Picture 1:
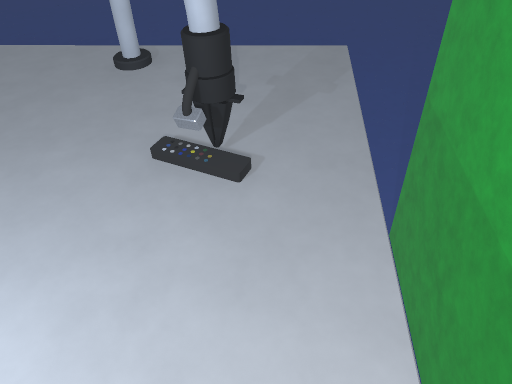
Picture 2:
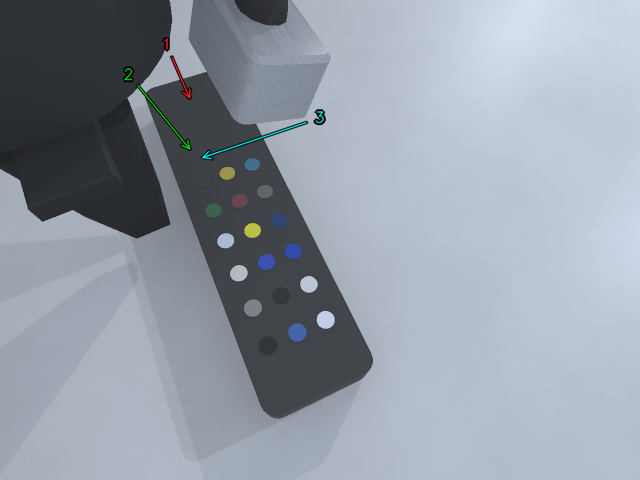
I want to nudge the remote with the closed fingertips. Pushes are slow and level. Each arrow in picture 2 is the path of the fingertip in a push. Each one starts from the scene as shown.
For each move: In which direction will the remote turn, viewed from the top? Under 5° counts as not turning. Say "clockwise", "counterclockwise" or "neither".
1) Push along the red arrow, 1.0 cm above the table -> neither
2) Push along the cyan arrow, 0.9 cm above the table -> counterclockwise
